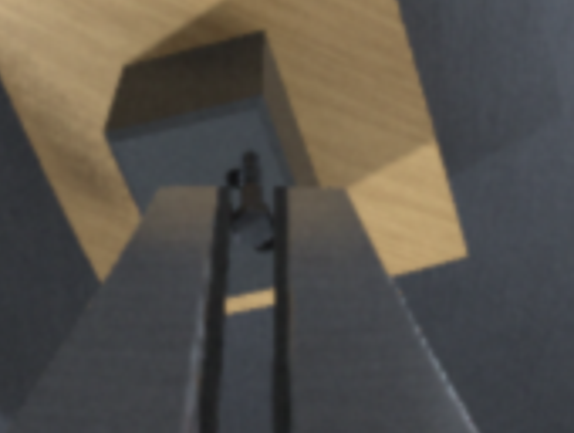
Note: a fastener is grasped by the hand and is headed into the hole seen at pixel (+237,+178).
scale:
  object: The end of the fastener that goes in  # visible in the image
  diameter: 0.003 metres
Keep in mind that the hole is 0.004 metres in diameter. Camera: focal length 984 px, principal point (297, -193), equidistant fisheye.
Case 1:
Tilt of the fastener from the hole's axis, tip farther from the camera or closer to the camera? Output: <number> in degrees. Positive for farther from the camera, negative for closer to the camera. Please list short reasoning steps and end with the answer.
If it were straight, the fastener would be seen about 34° from end-on
It's seen about 20° from end-on
Its back end leans 34 - 20 = 14° closer to the camera, so its tip points farther from the camera
=> 14
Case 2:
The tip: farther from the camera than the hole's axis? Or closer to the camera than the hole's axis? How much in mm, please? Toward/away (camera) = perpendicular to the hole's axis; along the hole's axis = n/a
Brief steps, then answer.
Tip at (250, 160), hole at (237, 178)
Gap along the axis ≈ 10.7 mm
Pushed straight in, it lands at (251, 120)
Its miss has a component of 58.6 px closer to the camera
Scale that way ≈ 5.43 px/mm
Offset = 58.6 / 5.43 = 10.8 mm
=> closer, 10.8 mm
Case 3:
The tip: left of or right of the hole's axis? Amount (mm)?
right, 1.7 mm
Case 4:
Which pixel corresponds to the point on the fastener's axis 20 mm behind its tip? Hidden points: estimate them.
(252, 215)
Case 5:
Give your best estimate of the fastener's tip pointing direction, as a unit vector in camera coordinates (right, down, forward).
[-0.06, 0.01, 1.00]
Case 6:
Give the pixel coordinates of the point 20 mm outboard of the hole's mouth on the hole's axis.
(232, 260)
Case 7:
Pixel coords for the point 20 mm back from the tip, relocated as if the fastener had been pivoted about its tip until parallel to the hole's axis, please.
(246, 249)
